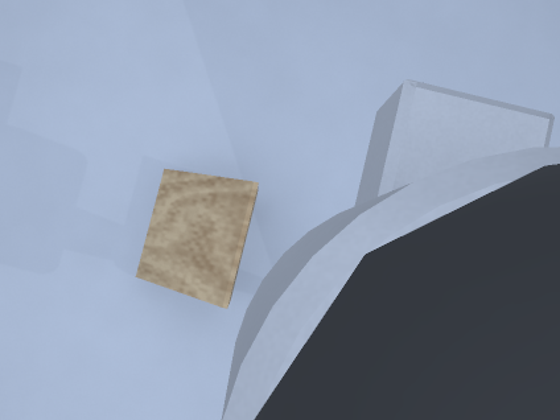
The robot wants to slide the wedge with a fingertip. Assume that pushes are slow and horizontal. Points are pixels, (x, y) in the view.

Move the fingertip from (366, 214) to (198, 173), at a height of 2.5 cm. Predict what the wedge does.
It slides, and turns counterclockwise by about 35° (seen from above).
